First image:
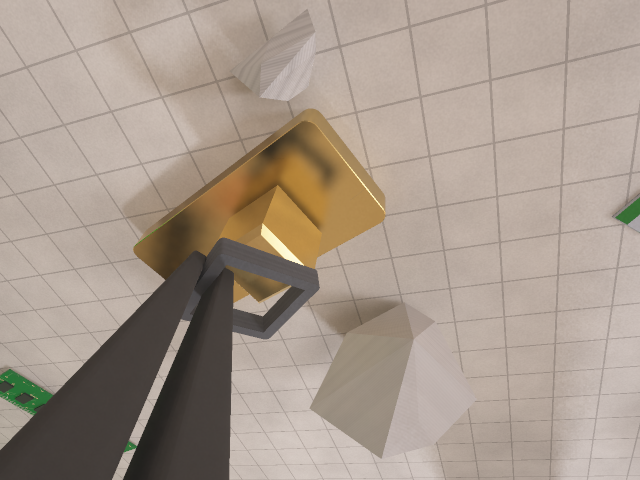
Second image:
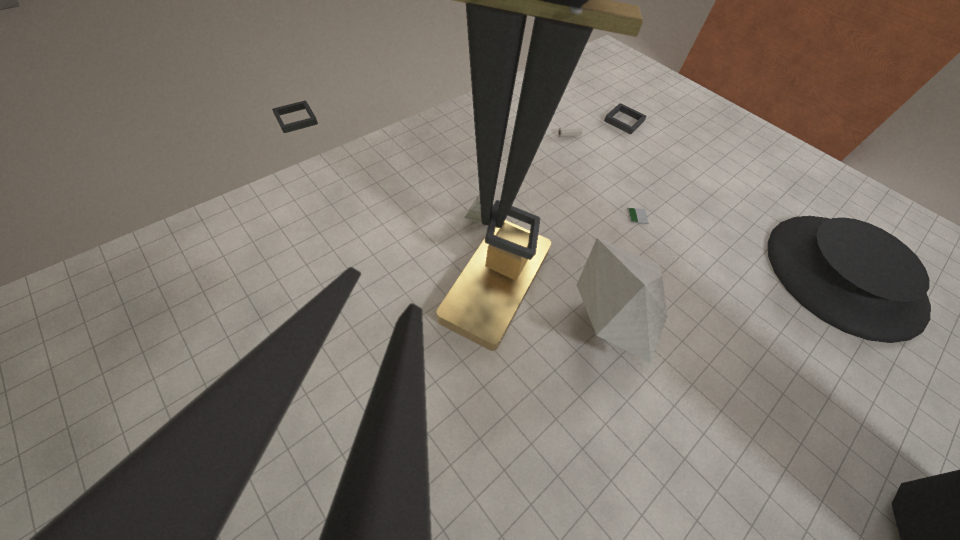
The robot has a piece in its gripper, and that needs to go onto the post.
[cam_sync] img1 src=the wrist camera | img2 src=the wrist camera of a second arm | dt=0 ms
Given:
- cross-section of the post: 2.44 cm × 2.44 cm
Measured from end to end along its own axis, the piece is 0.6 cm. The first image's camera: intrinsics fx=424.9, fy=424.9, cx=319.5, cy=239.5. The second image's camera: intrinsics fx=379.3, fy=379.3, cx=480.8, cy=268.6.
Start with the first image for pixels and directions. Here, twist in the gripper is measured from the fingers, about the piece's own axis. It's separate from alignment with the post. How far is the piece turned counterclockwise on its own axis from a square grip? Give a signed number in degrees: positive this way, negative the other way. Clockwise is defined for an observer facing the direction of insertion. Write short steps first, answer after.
Across its leading end, its midline runs from (196, 270) to (291, 298)
Square in the fingers, that would run from (197, 268) to (290, 300)
So it's rolled about 3° counterclockwise
Final answer: 3
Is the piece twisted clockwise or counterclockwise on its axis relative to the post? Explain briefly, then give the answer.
Across its leading end, its midline runs from (196, 270) to (291, 298)
Matched to the post, that would run from (205, 261) to (282, 306)
So it's rolled about 17° counterclockwise
Final answer: Counterclockwise
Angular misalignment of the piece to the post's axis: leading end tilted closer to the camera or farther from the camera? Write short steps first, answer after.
Leading end at (246, 285)
10 mm back along its center line: (246, 312)
If it were straight, that would be at (238, 309)
The difference has a component of 1.6 px farther from the camera
At about 2.32 px/mm, that's 1.6 / 2.32 = 0.7 mm
Its back end leans asin(0.7 / 10) = 4° that way, so its leading end points closer to the camera
Final answer: Closer
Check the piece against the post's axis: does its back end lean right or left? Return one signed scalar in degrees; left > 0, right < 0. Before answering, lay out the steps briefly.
Leading end at (246, 285)
10 mm back along its center line: (246, 312)
If it were straight, that would be at (238, 309)
The difference has a component of 9.4 px right
At about 3.5 px/mm, that's 9.4 / 3.5 = 2.7 mm
Its back end leans asin(2.7 / 10) = 16° that way, so its leading end points left
Final answer: -16
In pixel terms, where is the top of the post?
(259, 270)
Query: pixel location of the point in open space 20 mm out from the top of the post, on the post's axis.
(243, 316)
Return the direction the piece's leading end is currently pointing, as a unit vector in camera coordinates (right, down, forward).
[-0.11, -0.72, 0.69]
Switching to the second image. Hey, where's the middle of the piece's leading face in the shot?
(511, 232)
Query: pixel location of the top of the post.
(512, 239)
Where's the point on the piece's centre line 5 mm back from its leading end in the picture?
(514, 228)
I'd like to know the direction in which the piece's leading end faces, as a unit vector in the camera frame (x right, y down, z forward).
[-0.34, 0.48, 0.81]
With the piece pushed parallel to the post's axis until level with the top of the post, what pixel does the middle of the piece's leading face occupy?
(509, 239)
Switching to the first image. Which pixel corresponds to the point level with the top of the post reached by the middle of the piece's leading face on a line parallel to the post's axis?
(253, 269)
